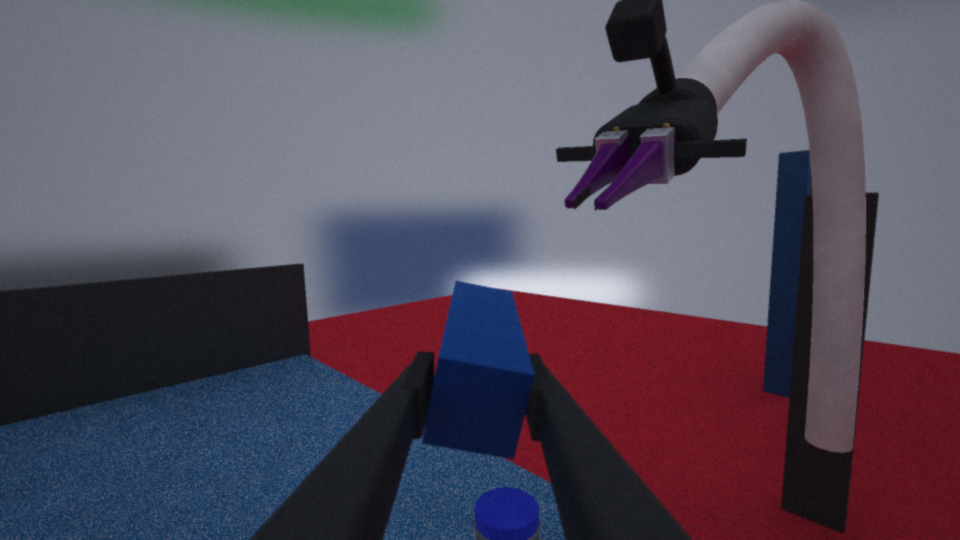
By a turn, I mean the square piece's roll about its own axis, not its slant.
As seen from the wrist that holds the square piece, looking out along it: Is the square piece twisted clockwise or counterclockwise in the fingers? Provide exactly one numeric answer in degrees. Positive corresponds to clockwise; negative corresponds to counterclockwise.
10
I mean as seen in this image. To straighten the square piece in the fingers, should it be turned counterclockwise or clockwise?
Counterclockwise
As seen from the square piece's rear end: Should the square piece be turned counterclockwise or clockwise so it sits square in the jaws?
Counterclockwise
